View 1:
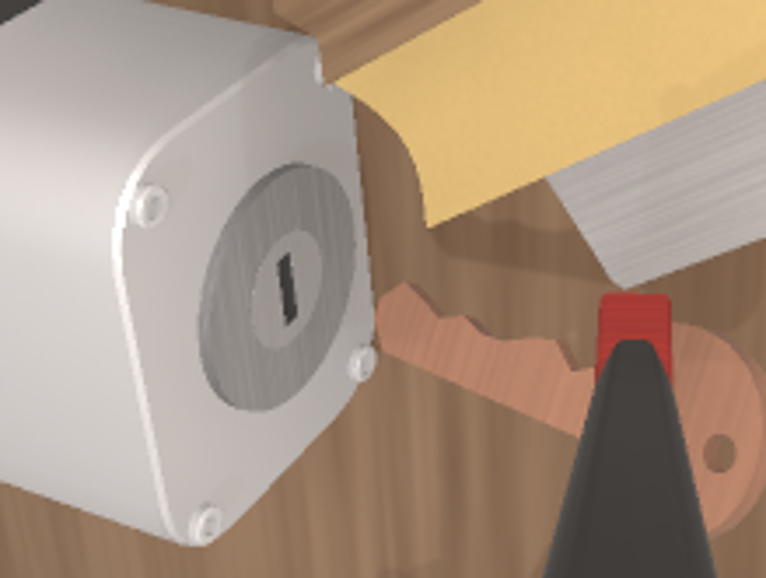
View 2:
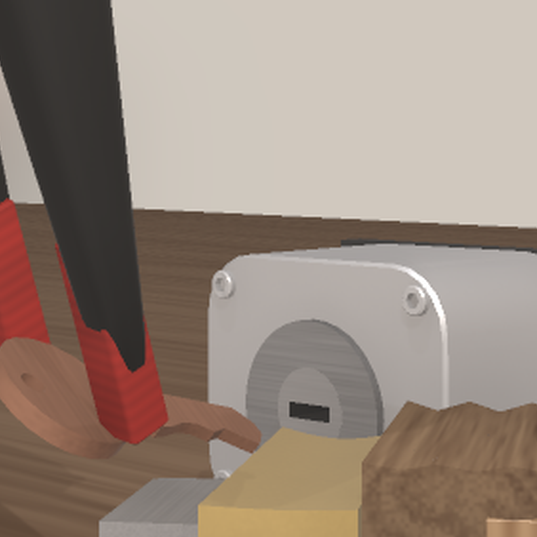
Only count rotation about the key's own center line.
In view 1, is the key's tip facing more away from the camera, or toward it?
Away
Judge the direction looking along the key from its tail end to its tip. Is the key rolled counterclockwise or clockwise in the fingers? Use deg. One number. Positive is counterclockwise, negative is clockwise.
-27
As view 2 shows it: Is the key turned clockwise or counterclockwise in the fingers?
Clockwise
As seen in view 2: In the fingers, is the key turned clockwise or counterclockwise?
Clockwise
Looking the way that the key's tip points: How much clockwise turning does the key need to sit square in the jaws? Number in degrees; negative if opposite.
-27
